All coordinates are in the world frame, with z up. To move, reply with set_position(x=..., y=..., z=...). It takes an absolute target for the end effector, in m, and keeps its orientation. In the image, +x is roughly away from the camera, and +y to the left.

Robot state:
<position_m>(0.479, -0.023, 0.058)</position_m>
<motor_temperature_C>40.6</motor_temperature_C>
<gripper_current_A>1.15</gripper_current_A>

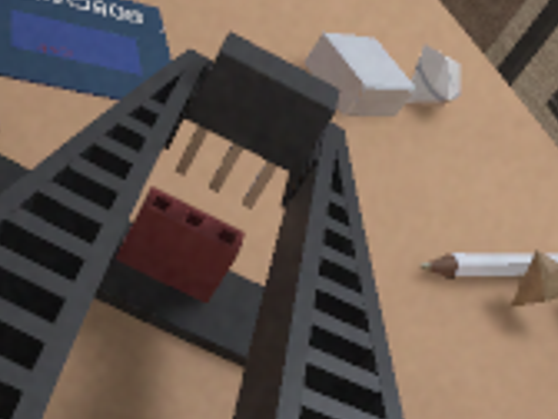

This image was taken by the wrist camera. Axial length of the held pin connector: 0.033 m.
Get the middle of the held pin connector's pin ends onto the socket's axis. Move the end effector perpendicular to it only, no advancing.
set_position(x=0.475, y=-0.022, z=0.058)
